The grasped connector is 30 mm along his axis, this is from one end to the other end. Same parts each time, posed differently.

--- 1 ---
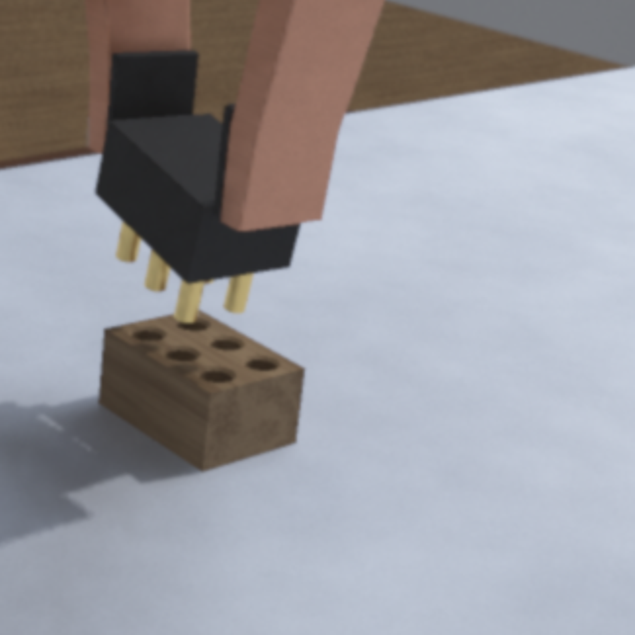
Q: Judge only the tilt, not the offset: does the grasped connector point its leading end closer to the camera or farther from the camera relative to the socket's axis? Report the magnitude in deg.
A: farther, 9°
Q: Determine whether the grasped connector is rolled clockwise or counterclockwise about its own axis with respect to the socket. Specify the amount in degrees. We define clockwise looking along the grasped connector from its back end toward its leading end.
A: clockwise, 4°
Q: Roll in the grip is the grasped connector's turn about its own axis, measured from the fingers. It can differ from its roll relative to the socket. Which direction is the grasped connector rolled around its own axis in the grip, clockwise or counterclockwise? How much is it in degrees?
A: 0°
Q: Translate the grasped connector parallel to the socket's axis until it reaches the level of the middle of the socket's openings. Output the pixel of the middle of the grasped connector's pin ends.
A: (173, 346)

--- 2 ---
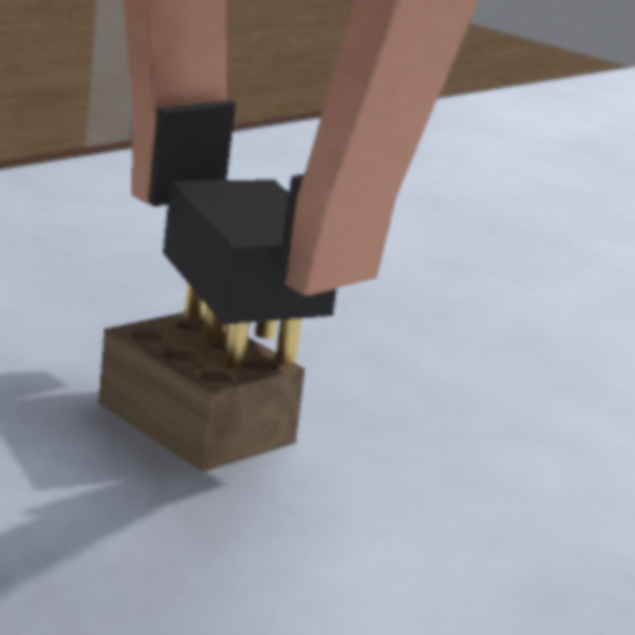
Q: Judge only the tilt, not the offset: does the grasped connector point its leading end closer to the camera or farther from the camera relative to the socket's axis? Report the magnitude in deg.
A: farther, 3°
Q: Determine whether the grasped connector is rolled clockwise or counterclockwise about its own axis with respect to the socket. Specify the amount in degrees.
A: clockwise, 17°
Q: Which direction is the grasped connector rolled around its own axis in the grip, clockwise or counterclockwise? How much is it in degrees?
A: clockwise, 17°
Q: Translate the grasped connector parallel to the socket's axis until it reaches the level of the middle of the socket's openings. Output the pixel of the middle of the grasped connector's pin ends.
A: (238, 340)

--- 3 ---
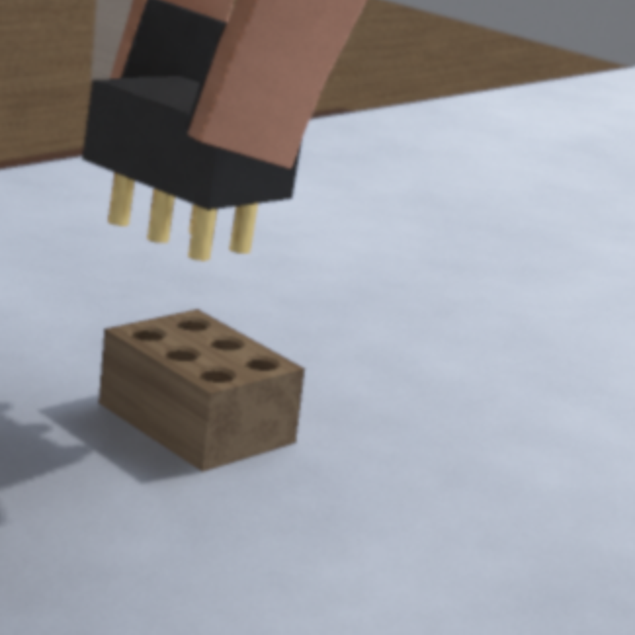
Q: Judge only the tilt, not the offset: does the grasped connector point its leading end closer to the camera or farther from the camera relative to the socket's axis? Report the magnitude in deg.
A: closer, 3°
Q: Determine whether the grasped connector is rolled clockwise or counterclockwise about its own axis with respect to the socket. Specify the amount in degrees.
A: counterclockwise, 7°
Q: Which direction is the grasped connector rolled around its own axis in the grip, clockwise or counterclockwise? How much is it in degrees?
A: counterclockwise, 26°
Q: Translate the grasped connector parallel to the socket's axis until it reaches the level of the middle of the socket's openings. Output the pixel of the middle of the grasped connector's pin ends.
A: (168, 342)
